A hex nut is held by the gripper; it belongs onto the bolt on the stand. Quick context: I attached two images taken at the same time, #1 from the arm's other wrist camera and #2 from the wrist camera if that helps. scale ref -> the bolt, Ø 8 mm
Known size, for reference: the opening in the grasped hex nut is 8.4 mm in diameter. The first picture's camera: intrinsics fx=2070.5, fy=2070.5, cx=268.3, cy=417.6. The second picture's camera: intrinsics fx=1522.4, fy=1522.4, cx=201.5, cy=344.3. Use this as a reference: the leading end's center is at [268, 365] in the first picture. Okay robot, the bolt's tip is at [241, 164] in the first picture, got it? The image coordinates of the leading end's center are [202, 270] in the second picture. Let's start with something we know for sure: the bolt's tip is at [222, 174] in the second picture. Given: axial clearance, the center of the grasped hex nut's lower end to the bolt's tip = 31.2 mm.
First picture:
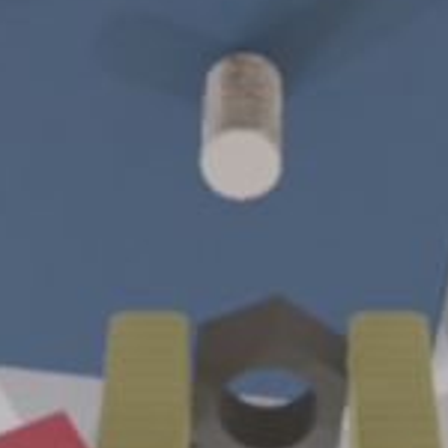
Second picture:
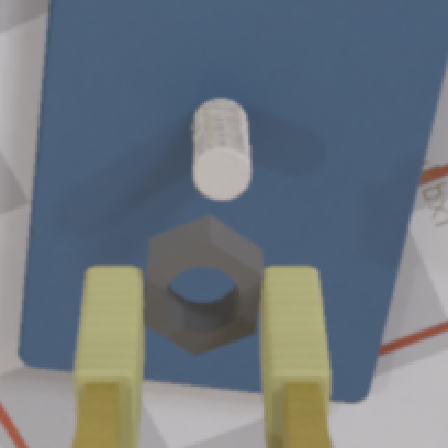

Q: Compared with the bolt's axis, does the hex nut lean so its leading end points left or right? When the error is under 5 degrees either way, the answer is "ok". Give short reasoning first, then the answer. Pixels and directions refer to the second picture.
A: Leading end at [202, 270]
10 mm back along its center line: [202, 314]
If it were straight, that would be at [202, 314]
The difference has a component of 0.0 px left
At about 9.15 px/mm, that's 0.0 / 9.15 = 0.0 mm
Its back end leans asin(0.0 / 10) = 0° that way
Answer: ok

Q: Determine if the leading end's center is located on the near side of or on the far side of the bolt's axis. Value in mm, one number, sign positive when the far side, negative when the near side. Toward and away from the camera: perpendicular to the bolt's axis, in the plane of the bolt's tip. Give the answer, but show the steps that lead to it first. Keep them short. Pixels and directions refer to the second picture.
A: The second picture: leading end at [202, 270], bolt at [222, 174]
The first picture: leading end at [268, 365], bolt at [241, 164]
Let g be the gap along the axis, d the offset away from the second picture's camera, and s the offset to the right in the second picture
s ≈ -2.7 mm
In the second picture it looks 10.8 mm out along the axis: 0.43 g + 0.9 d + 0.01 s = 10.8
In the first picture it looks 17.0 mm out along the axis: 0.47 g - 0.88 d + 0.05 s = 17.0
Solving: g = 31.1 mm, d = -2.8 mm
Answer: -2.8
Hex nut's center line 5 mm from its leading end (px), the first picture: [268, 398]
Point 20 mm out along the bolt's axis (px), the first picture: [237, 270]
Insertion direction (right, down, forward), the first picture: [0.00, -0.58, 0.82]
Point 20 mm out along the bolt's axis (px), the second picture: [224, 245]
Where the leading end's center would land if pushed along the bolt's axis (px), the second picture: [201, 156]
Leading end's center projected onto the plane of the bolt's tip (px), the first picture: [269, 188]
